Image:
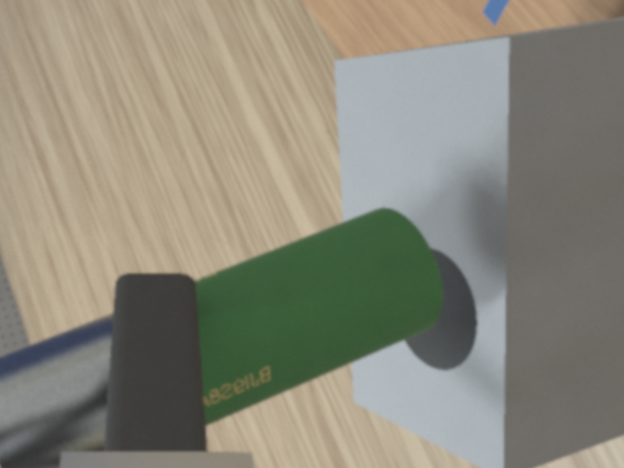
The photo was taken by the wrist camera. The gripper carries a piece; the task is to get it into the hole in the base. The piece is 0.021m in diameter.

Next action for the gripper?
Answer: Tilt the piece's tail end 7 degrees toward the top of the picture and 6 degrees nearer to the camera, pivoting on its tip. Shift the piece 7.9 mm toward the bottom of the picture and 14.1 mm further from the camera. Then guide it straight in.
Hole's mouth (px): (431, 309)
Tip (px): (401, 269)
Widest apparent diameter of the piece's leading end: 131 px
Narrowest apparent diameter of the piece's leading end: 69 px
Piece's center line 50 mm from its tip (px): (115, 387)
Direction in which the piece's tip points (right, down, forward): [0.91, -0.38, 0.19]
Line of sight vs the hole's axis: 53 degrees
